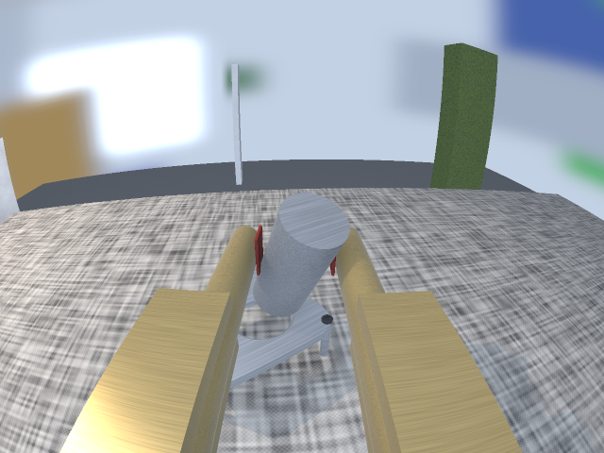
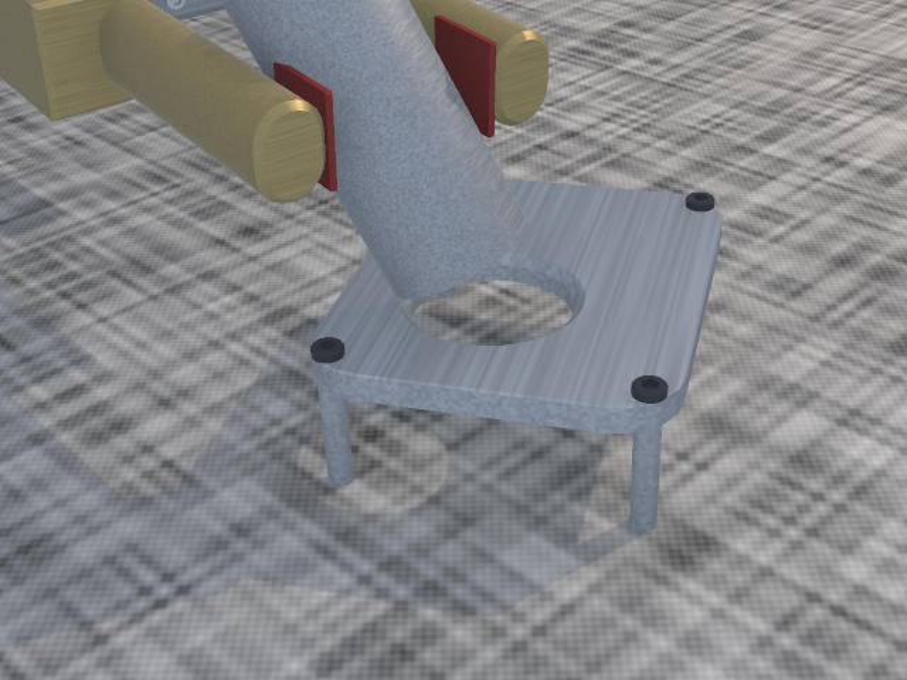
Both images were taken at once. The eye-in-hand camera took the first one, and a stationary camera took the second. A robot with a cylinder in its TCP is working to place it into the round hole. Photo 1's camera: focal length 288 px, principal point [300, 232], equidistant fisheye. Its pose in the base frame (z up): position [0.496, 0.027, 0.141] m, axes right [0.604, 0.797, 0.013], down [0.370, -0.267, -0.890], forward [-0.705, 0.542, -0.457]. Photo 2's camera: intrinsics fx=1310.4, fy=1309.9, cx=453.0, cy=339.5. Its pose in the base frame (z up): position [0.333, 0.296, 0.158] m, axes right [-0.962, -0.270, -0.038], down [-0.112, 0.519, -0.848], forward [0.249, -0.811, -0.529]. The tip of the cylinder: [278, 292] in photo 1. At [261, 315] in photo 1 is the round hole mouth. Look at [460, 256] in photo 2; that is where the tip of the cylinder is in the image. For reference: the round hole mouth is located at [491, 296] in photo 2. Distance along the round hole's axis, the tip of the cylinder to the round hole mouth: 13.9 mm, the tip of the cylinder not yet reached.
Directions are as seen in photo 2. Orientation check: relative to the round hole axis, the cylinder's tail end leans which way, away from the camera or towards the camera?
away
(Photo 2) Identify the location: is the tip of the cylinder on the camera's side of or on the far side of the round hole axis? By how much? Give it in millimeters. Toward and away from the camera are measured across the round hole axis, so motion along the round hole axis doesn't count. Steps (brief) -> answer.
Photo 2: tip at [460, 256], round hole at [491, 296]
Photo 1: tip at [278, 292], round hole at [261, 315]
Let g be the gap along the axis, d the offset away from photo 2's camera, and s the offset to the right in photo 2
s ≈ -5.7 mm
In photo 2 it looks 7.6 mm out along the axis: 0.87 g + 0.5 d + 0.01 s = 7.6
In photo 1 it looks 11.3 mm out along the axis: 0.73 g - 0.47 d + 0.5 s = 11.3
Solving: g = 13.8 mm, d = -8.7 mm
Answer: camera's side, 8.7 mm
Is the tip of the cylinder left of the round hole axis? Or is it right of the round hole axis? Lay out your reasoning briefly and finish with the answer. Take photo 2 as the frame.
Tip at [460, 256], round hole at [491, 296]
Gap along the axis ≈ 13.9 mm
Pushed straight in, it lands at [463, 320]
Its miss has a component of 29.4 px left
Scale that way ≈ 5.18 px/mm
Offset = 29.4 / 5.18 = 5.7 mm
Answer: left
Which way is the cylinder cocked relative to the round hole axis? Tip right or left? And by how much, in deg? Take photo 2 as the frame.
right, 26 degrees
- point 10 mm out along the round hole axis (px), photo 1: [260, 302]
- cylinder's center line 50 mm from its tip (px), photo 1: [307, 235]
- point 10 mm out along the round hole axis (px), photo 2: [490, 251]
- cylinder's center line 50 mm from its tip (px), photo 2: [323, 13]
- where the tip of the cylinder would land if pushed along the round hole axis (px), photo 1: [279, 311]
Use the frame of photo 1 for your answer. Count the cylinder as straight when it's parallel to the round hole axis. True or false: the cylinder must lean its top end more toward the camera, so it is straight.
False
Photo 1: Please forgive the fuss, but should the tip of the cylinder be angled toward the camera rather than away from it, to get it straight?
Yes
